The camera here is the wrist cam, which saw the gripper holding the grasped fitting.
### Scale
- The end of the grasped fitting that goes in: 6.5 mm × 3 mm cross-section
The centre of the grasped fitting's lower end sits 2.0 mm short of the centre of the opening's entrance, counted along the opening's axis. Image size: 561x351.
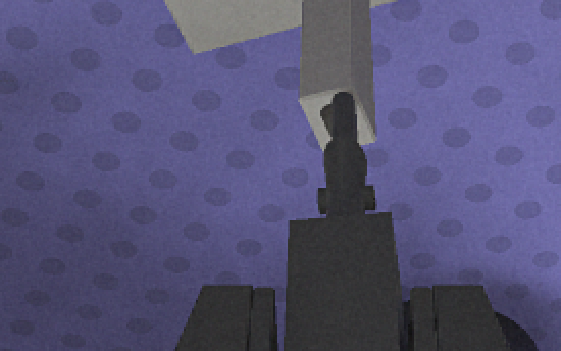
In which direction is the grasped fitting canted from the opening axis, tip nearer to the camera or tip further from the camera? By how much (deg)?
0°
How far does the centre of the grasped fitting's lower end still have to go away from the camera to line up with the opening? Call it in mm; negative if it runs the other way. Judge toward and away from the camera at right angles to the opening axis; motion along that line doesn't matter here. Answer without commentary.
4.5
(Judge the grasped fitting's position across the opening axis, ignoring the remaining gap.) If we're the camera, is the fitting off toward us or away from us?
toward us
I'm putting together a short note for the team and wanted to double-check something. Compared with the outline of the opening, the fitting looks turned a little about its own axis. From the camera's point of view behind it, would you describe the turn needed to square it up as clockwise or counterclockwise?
Counterclockwise
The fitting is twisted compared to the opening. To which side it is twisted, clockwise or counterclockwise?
Clockwise
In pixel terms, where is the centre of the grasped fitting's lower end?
(344, 108)
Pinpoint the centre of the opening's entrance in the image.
(338, 122)
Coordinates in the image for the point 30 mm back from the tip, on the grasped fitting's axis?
(347, 295)
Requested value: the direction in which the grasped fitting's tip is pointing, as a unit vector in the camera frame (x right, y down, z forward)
[-0.01, -0.59, 0.81]
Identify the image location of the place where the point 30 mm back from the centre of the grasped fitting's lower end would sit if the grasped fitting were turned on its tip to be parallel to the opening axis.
(347, 294)
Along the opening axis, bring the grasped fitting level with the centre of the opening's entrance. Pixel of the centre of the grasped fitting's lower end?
(344, 97)
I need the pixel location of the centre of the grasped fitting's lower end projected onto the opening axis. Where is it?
(338, 132)
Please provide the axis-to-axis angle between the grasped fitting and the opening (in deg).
0°
